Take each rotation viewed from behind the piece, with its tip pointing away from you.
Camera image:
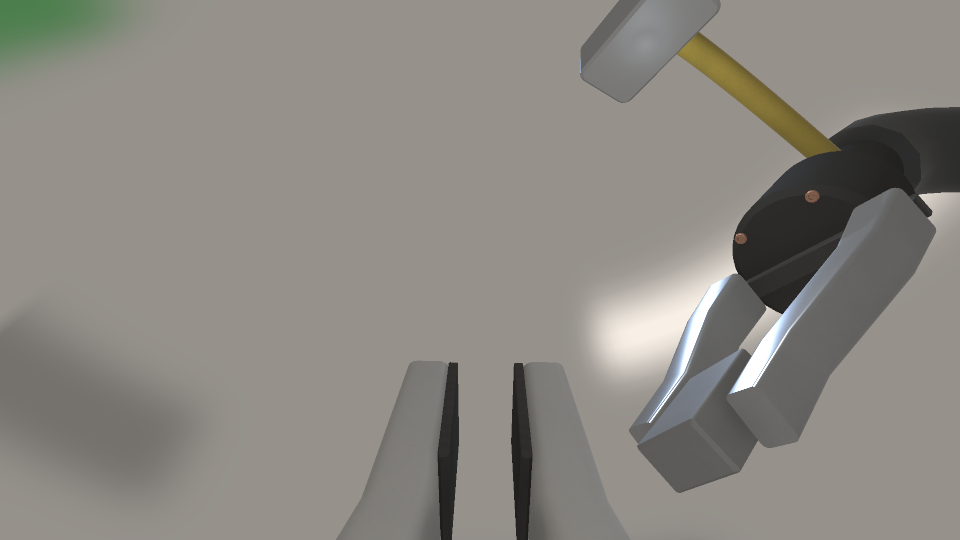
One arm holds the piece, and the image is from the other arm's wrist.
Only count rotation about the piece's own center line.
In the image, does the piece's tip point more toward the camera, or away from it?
toward
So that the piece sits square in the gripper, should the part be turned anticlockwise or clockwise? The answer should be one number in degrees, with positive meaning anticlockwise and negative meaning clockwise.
8
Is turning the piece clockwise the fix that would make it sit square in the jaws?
no
